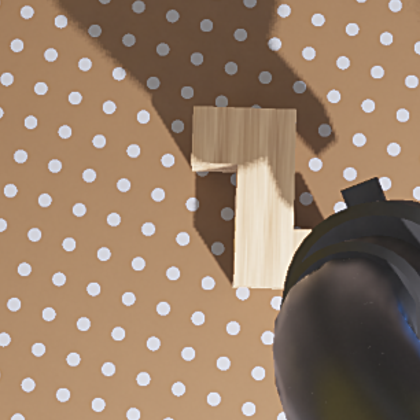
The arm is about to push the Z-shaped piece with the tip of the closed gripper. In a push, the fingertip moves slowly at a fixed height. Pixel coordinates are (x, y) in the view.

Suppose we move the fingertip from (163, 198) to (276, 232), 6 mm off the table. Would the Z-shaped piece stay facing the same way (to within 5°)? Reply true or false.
false

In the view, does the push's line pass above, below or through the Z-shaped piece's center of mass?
Below it

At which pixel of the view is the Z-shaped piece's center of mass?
(264, 200)

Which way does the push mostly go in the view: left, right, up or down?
right
